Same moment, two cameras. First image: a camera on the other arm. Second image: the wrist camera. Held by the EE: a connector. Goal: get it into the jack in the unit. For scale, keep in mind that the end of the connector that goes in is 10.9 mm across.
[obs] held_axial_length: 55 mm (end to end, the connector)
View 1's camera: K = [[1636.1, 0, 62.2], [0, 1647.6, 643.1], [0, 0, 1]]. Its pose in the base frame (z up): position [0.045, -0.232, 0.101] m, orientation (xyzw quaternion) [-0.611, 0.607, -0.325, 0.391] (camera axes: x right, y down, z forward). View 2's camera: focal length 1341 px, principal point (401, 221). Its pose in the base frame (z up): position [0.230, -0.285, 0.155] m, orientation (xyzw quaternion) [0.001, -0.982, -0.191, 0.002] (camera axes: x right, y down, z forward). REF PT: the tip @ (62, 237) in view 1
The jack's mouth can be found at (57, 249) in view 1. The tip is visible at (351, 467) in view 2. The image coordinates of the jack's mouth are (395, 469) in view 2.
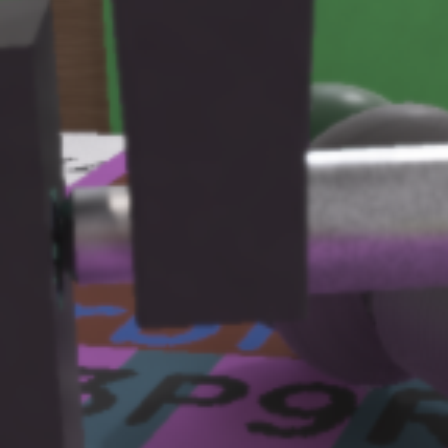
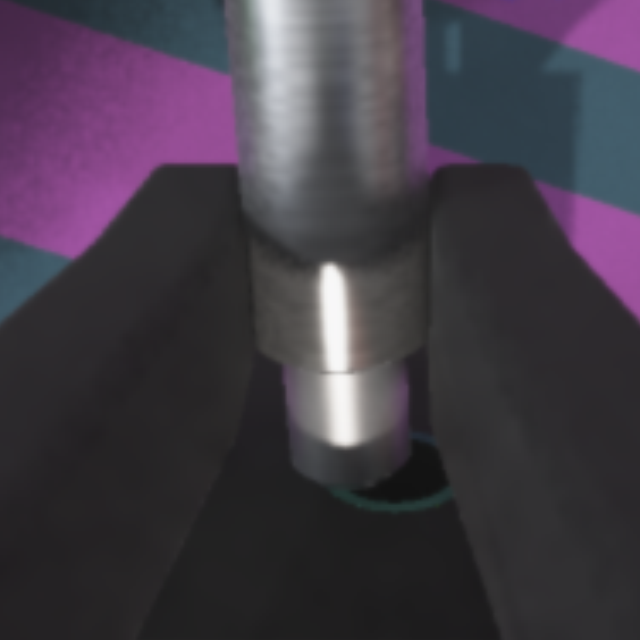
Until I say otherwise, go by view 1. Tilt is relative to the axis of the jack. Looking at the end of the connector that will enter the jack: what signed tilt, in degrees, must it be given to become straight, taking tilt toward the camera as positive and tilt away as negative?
-3°
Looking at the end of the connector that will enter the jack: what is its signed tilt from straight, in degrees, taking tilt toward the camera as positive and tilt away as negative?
3°
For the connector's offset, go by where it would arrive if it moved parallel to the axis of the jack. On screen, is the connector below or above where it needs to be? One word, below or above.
above
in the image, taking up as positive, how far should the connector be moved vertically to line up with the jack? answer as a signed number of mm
-1 mm
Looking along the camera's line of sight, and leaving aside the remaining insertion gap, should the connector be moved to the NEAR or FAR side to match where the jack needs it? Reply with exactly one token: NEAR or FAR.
NEAR
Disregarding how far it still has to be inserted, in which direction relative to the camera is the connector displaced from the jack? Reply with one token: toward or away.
away
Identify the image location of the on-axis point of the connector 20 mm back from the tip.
(234, 228)
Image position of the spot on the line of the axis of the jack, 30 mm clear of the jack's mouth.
(322, 233)
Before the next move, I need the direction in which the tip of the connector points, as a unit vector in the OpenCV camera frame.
[-1.00, 0.05, 0.04]
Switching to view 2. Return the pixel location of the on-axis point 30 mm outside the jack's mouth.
(395, 160)
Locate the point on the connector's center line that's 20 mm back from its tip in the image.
(339, 266)
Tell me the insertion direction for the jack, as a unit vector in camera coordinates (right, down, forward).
[0.00, 0.93, 0.37]
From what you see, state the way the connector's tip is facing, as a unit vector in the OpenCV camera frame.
[0.04, 0.93, 0.36]
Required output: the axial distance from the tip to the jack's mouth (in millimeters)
0
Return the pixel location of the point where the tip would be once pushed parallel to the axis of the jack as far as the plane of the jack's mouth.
(351, 470)
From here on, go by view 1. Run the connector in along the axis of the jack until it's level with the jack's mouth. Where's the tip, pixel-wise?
(59, 238)
